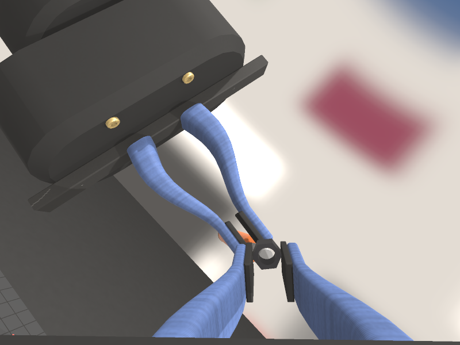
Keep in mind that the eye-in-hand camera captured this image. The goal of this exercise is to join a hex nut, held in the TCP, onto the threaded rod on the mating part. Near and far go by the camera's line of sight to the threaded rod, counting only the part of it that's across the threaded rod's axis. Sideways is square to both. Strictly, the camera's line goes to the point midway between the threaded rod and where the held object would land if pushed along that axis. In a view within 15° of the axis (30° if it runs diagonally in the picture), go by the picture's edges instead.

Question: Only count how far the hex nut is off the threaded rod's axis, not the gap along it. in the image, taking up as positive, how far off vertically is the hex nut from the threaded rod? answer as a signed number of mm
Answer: +1.9 mm
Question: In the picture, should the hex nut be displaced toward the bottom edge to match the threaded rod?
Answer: Yes
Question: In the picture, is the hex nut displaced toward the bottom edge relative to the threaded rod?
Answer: No
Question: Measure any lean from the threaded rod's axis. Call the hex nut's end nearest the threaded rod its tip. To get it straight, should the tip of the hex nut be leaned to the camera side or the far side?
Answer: Lean it 7.5° to the camera side.
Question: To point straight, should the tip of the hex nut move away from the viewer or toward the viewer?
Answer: toward
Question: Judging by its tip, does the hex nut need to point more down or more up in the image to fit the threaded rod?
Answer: down
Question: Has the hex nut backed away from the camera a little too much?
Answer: No
